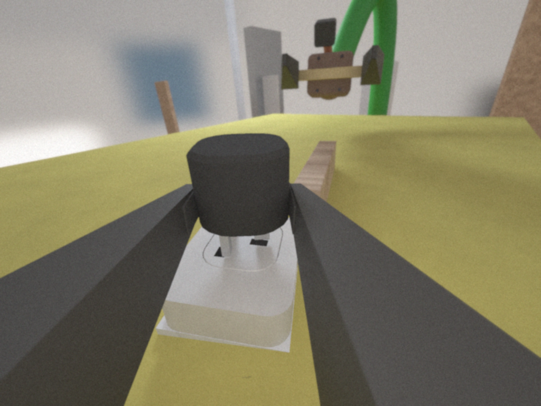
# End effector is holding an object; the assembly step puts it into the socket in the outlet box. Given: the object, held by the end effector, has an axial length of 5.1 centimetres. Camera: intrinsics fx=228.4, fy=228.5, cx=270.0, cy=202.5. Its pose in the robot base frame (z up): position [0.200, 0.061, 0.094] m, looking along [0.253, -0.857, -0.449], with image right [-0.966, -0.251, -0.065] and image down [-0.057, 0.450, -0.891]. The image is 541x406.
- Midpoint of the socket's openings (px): (245, 240)
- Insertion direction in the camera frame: [-0.01, 0.89, 0.46]
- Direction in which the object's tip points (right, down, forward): [0.03, 0.88, 0.48]
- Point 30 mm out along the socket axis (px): (242, 190)
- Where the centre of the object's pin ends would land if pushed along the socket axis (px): (248, 241)
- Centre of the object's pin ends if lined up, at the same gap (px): (245, 237)

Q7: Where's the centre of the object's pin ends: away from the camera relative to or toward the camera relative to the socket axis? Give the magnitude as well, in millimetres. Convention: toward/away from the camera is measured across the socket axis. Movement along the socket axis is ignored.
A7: Toward, 1.0 mm

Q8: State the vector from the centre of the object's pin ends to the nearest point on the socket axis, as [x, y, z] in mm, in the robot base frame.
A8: [1.8, -0.4, 0.1]

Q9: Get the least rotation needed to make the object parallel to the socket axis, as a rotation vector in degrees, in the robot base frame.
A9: [1, -2, 0]

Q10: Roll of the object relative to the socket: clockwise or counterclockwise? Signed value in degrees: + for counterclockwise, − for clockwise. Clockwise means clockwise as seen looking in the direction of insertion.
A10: 11

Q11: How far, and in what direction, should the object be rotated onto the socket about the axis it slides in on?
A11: 11 degrees clockwise

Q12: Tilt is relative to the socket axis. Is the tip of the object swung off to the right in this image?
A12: Yes.

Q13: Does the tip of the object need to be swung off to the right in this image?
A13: No.
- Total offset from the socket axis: 1.8 mm
